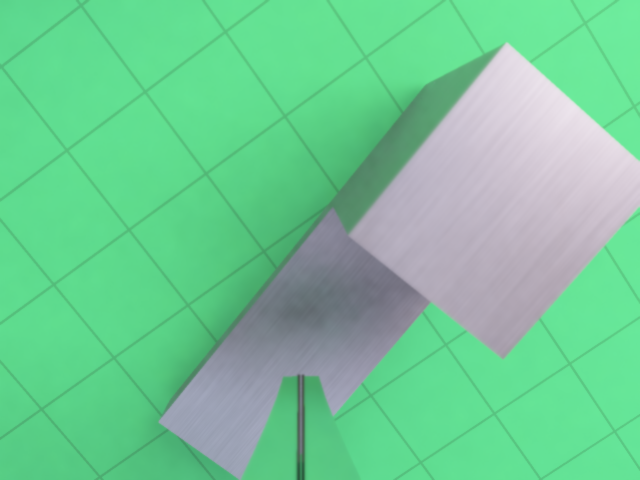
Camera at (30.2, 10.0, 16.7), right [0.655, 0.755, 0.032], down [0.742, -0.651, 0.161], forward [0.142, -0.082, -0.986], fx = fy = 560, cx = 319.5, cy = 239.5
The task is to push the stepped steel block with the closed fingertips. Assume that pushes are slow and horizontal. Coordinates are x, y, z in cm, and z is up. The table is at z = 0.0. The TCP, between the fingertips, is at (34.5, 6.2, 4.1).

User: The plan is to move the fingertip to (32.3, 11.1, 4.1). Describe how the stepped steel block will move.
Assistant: It slides, and turns clockwise by about 10° (seen from above).

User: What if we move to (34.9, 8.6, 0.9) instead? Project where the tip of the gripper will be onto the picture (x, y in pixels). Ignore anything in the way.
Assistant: (372, 301)

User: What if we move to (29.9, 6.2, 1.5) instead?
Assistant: (189, 232)
